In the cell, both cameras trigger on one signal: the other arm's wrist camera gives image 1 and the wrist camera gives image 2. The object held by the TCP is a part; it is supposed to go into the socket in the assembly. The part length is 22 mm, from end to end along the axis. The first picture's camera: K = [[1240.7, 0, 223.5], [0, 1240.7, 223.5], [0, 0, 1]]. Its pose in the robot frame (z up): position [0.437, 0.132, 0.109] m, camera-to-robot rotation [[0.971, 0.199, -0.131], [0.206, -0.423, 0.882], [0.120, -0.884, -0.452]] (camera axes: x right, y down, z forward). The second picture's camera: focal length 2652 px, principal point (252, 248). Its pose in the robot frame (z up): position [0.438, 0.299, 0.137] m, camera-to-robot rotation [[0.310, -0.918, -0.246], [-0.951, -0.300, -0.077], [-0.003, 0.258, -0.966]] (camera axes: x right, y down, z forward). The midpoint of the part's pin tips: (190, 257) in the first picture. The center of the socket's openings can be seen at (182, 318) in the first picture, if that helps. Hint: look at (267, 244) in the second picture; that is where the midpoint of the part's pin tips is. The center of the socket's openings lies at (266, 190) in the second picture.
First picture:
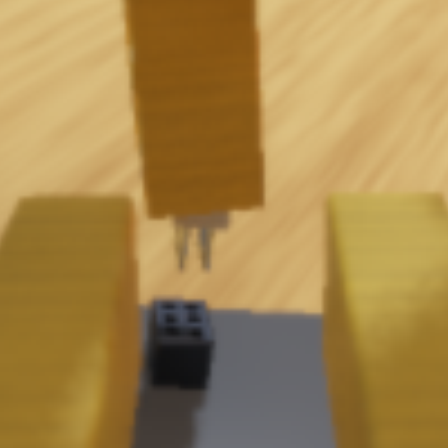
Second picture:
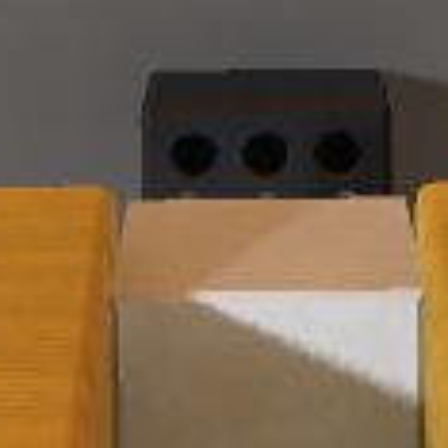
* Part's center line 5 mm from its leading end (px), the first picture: (194, 227)
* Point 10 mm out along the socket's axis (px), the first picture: (189, 260)
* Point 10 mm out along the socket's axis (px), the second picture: (267, 243)
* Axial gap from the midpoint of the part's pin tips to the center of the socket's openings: 10.6 mm
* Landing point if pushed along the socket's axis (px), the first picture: (183, 318)
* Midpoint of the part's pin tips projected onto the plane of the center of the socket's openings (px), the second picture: (266, 188)

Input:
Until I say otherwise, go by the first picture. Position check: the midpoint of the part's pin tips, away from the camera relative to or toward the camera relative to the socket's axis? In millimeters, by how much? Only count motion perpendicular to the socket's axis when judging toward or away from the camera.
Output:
0.0 mm
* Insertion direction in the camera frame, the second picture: [0.00, -0.26, 0.97]
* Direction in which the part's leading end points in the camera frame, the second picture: [0.00, -0.26, 0.97]
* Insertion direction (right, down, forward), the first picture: [-0.12, 0.88, 0.45]
